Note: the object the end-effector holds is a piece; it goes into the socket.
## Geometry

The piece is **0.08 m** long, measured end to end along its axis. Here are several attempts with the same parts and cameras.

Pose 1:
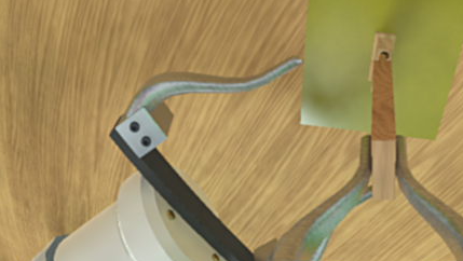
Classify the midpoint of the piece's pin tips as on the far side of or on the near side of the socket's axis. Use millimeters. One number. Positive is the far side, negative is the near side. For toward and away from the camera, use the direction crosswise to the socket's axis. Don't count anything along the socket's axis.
0.1

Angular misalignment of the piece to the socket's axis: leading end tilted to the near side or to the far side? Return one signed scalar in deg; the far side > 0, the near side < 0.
0

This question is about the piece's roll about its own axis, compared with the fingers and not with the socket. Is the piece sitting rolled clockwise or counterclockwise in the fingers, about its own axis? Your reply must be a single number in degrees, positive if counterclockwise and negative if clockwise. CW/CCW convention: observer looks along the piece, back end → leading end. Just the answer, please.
0

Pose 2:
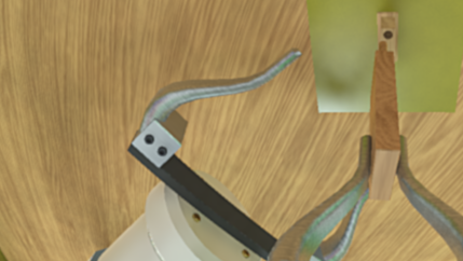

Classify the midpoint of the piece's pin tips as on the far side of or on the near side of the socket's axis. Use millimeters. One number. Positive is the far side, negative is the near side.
1.6

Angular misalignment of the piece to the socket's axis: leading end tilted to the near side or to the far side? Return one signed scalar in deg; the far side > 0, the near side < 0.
-5

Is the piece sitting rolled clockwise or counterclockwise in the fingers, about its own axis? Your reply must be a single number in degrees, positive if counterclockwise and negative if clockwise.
-6

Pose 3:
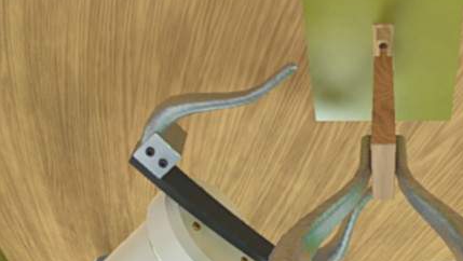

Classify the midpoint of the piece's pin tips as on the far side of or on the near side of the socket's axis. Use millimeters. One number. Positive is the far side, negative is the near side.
0.0

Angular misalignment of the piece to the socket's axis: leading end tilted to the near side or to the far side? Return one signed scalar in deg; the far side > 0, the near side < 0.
0

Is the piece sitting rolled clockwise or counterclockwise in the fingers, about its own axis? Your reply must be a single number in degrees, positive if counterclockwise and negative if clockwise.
0

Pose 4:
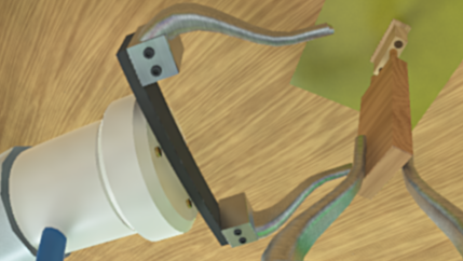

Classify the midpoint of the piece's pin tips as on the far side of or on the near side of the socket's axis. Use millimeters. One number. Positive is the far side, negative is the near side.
-1.6

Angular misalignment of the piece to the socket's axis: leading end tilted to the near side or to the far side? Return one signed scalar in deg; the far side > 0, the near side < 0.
-1

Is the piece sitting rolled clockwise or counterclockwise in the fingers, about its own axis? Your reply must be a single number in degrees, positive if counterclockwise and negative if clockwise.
-31

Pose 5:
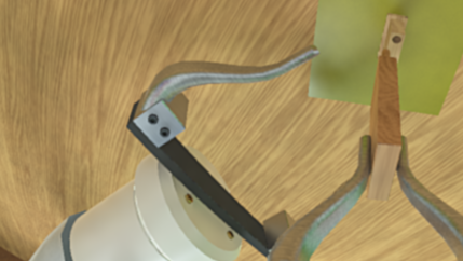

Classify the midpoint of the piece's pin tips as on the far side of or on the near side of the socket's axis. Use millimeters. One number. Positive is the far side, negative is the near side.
2.0

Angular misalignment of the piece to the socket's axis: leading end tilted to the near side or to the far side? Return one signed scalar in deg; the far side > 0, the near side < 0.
5

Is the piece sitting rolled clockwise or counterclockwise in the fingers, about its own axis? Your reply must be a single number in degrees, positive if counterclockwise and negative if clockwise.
-9
